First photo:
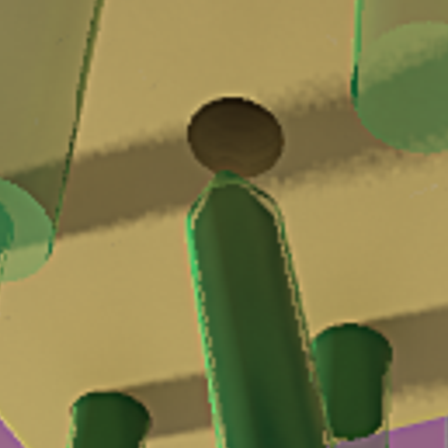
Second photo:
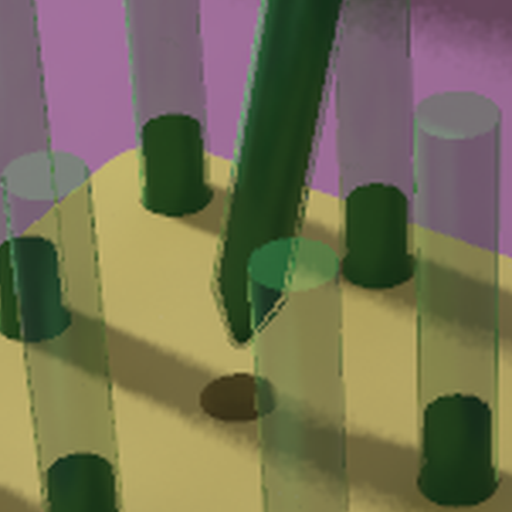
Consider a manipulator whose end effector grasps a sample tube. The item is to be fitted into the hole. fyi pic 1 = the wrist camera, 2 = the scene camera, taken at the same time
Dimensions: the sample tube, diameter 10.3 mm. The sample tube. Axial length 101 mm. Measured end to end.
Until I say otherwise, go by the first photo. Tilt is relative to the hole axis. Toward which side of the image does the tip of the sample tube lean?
Left
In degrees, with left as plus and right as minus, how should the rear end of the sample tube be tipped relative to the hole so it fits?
+9°
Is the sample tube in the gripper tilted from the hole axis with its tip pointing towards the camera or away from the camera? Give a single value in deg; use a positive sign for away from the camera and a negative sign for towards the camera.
+8
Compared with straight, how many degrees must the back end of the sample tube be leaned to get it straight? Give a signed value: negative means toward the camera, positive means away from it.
+8°
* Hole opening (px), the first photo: (235, 138)
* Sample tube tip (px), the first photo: (225, 180)
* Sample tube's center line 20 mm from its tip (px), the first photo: (245, 287)
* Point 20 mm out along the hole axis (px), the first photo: (222, 258)
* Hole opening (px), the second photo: (239, 397)
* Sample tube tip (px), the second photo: (239, 342)
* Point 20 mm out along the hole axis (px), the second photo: (230, 274)
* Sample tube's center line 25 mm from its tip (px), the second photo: (267, 195)
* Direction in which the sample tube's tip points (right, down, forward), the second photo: [-0.16, 0.60, 0.78]
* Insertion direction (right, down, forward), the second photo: [0.04, 0.68, 0.74]
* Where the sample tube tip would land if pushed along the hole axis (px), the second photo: (242, 393)
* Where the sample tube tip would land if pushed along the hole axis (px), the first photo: (231, 131)
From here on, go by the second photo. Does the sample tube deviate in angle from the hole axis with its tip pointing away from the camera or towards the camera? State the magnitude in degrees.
6° away
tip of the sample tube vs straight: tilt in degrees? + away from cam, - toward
+6°
